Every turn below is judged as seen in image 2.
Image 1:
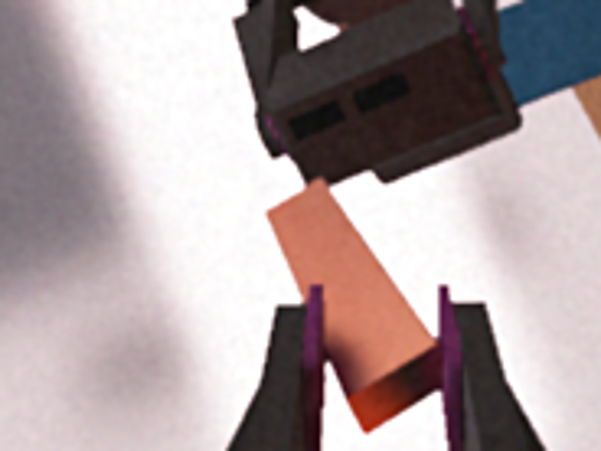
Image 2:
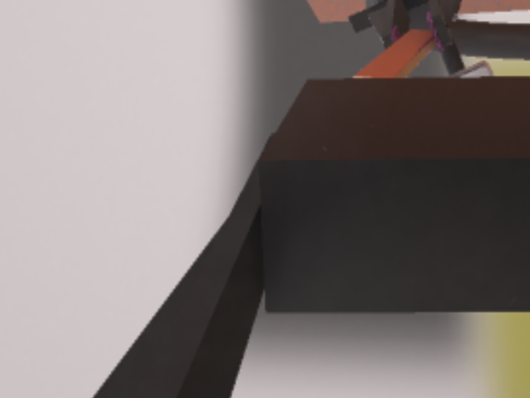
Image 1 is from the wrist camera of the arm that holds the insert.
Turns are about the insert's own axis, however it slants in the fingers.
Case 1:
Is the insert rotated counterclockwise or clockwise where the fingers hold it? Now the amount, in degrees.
clockwise, 25 degrees
